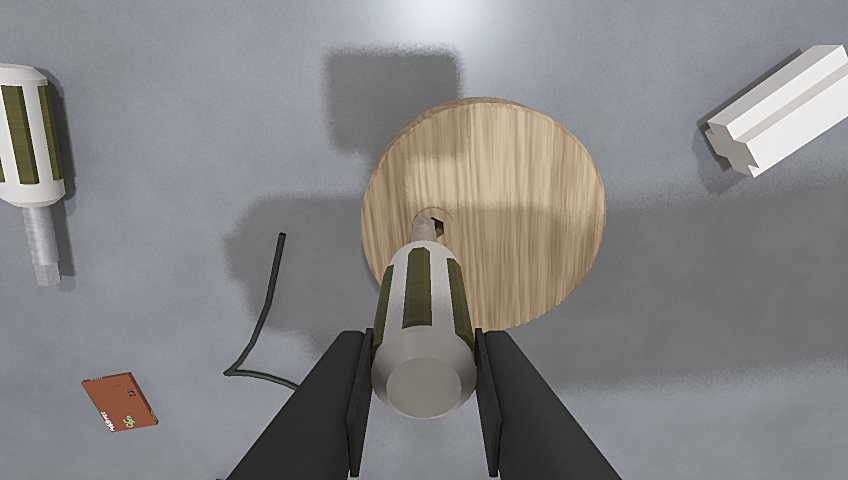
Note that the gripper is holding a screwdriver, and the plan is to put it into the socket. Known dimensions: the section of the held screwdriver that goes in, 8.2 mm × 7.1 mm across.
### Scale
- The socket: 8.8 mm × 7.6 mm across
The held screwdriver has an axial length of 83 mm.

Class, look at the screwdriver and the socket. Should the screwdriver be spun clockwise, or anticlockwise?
anticlockwise
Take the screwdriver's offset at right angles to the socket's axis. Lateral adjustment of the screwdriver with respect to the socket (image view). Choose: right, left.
Right
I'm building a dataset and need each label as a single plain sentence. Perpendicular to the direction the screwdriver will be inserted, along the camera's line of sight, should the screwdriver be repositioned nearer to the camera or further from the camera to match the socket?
It should be repositioned further from the camera.
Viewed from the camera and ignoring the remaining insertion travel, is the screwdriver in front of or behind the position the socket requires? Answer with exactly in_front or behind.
in_front
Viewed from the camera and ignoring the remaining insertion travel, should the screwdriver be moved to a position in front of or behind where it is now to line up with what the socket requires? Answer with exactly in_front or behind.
behind
